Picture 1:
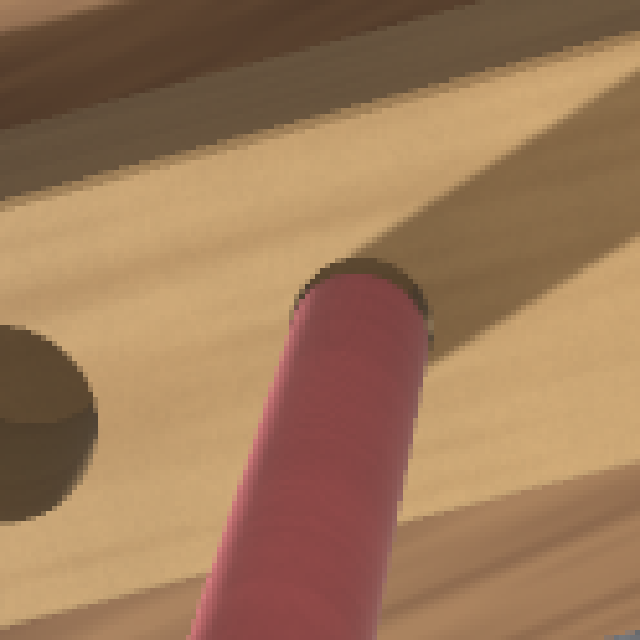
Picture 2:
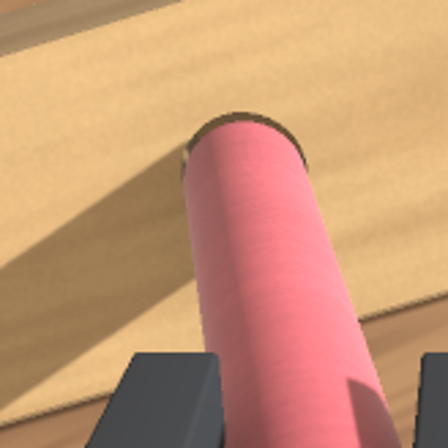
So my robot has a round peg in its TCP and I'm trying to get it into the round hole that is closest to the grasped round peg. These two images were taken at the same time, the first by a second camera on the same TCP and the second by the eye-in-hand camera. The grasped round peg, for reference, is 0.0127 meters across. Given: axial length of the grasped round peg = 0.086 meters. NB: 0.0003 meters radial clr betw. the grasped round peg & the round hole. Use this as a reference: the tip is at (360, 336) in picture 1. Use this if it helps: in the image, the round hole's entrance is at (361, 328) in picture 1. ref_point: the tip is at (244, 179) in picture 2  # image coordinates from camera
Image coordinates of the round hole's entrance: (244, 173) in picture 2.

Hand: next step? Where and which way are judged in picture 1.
Tilt the round peg's tail end 6.2° right and 2.4° toward the camera, pivoting on its tip. Then push it straight in.
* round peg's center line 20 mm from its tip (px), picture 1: (331, 448)
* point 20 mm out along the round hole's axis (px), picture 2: (235, 238)
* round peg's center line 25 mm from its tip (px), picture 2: (261, 253)
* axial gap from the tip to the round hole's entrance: 1.8 mm
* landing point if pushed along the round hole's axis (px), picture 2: (245, 173)
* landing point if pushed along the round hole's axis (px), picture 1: (360, 328)
